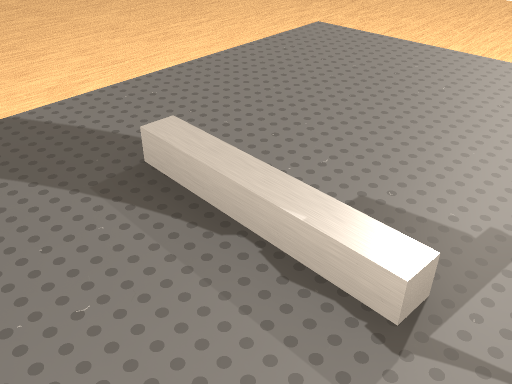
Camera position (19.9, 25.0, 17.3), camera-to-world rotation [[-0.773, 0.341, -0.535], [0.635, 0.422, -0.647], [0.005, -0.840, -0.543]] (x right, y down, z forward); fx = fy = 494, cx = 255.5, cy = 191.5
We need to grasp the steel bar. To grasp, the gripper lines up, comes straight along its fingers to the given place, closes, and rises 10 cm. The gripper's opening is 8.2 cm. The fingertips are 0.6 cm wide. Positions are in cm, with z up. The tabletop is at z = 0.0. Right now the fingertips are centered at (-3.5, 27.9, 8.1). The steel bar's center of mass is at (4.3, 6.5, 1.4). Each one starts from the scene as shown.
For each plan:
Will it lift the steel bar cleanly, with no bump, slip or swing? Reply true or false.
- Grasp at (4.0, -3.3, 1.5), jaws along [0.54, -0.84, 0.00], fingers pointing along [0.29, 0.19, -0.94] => false
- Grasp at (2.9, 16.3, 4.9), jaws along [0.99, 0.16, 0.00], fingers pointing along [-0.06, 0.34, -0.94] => false
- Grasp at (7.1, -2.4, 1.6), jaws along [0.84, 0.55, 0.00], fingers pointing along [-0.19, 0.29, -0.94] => false
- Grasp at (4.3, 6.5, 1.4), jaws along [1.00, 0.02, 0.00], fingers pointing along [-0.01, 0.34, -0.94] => true
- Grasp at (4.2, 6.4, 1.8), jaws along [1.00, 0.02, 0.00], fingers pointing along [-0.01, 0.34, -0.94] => true
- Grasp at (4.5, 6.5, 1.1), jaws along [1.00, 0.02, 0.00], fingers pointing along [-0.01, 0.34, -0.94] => true
